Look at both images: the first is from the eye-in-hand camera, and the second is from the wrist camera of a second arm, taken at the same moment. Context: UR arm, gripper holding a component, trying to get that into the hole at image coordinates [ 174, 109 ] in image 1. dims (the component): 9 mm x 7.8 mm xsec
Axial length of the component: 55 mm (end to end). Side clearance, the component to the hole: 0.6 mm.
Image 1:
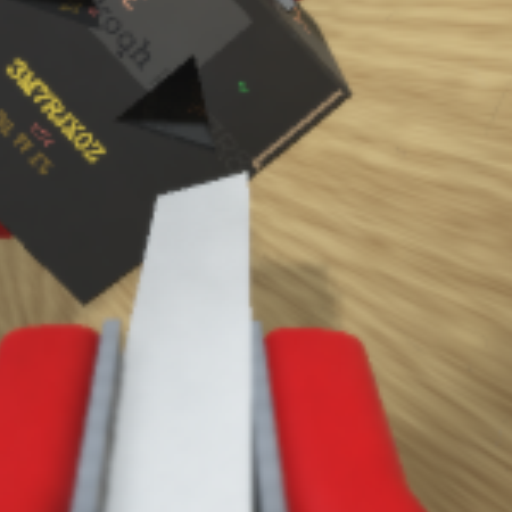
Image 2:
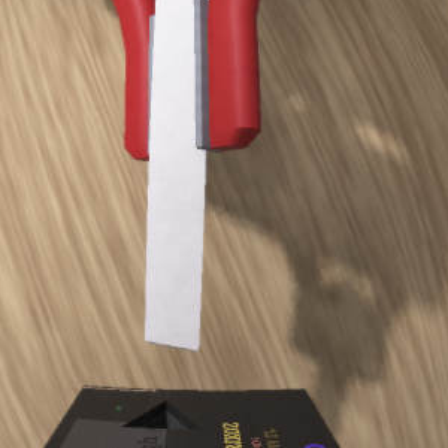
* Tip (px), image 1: (210, 206)
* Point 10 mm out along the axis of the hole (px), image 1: (171, 141)
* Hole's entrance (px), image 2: (163, 418)
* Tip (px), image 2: (178, 343)
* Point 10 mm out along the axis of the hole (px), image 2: (162, 353)
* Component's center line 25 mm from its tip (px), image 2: (183, 178)
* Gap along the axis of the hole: 9 mm
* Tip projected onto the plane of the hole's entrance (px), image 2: (178, 397)
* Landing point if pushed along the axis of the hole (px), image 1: (210, 172)
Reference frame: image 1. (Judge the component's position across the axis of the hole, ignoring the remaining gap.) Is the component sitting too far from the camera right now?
Yes
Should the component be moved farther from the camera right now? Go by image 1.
No
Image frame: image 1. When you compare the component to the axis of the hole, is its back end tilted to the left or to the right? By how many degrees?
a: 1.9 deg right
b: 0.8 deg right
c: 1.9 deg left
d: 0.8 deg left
c
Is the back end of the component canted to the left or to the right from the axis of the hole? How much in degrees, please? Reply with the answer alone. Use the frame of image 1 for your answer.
1.9 deg left
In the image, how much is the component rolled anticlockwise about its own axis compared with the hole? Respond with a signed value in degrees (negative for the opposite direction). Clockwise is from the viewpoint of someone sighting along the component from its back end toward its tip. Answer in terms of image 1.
-23.8
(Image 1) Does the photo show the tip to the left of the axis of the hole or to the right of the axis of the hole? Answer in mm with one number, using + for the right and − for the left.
4
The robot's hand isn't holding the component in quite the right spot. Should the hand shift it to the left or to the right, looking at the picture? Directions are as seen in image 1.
It should shift it to the left.
